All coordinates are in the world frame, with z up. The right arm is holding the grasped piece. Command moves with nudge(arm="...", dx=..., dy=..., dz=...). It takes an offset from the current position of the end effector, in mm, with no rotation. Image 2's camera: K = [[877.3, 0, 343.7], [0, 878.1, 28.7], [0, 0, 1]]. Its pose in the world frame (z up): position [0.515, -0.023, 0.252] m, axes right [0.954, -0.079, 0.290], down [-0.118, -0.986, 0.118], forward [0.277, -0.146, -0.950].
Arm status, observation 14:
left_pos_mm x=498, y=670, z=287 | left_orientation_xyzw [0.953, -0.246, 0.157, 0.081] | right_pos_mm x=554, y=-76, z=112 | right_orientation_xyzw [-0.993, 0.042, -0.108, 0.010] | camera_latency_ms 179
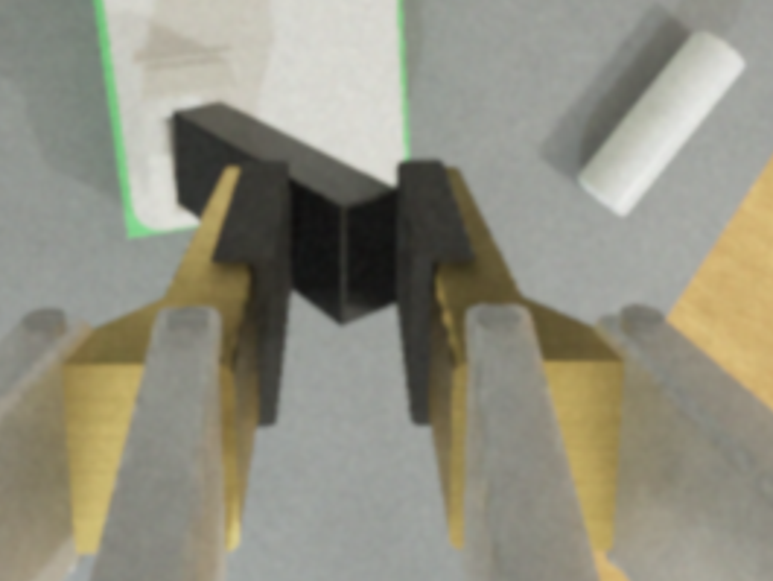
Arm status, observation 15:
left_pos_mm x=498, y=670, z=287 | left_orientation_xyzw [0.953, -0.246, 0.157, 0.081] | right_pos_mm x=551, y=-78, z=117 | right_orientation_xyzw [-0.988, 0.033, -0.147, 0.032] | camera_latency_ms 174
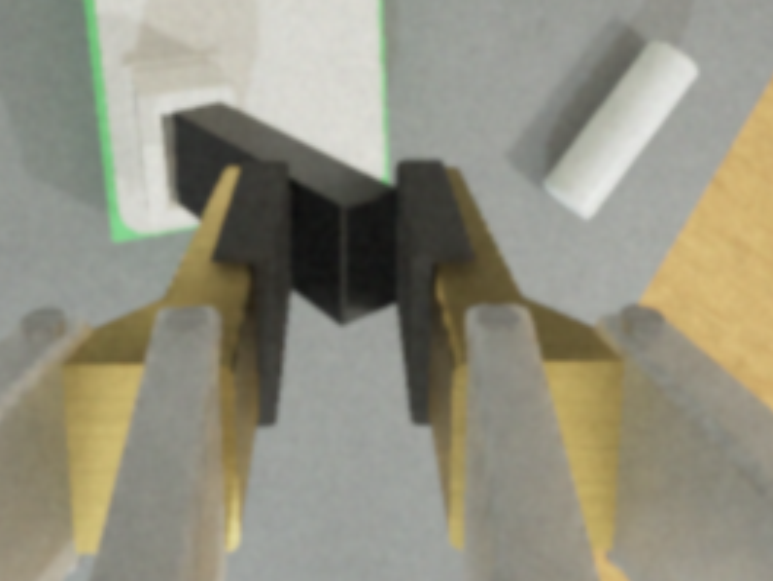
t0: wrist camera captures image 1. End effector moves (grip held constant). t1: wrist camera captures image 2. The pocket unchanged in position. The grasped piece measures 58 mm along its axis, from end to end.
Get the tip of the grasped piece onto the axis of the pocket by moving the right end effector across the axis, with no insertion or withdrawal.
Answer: nudge(arm="right", dx=0, dy=-6, dz=-1)
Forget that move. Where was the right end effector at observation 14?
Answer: x=554, y=-76, z=112
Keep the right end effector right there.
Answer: nudge(arm="right", dx=0, dy=0, dz=0)
